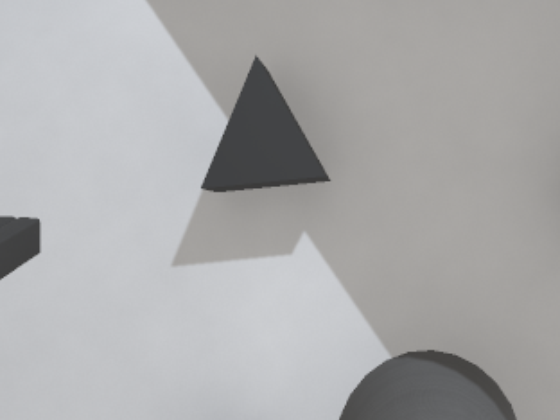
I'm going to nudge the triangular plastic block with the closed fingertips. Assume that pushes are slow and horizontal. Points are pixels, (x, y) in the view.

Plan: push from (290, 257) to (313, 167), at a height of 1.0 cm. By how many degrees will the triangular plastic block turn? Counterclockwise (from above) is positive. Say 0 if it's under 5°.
21
